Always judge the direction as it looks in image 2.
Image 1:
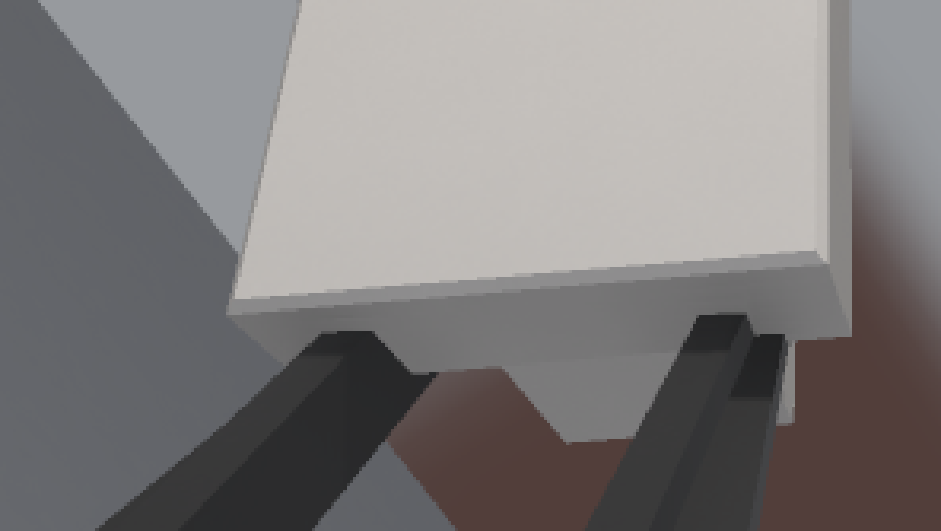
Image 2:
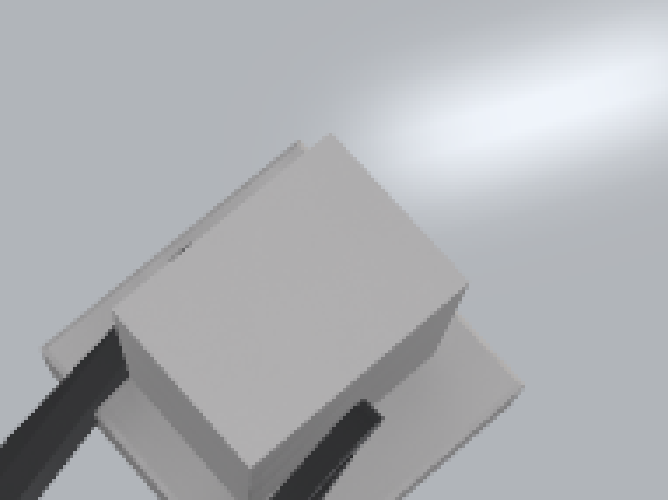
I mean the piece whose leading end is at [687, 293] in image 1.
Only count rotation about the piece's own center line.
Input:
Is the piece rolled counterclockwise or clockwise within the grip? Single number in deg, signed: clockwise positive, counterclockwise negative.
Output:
+5.0

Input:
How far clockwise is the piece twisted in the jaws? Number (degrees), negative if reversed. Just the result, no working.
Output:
+5.0
